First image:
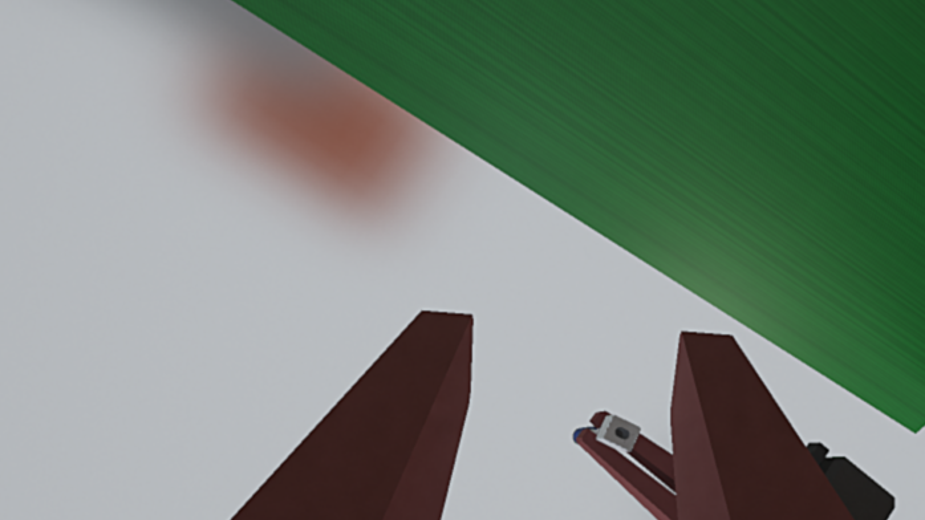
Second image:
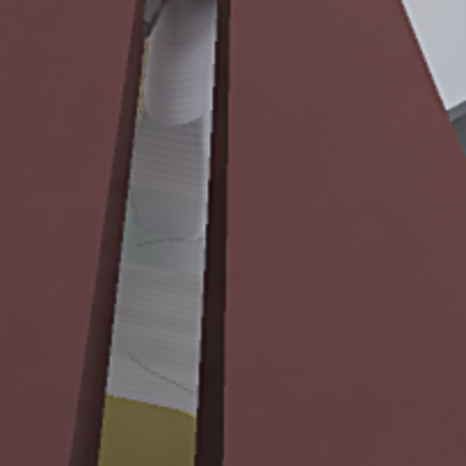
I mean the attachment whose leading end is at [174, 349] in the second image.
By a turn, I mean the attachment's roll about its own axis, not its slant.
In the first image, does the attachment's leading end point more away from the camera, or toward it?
Toward
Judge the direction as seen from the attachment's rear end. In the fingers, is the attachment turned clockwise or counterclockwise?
Clockwise
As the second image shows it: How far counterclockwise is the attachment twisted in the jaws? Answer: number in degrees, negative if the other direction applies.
-12
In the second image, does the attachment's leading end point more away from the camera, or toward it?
Away
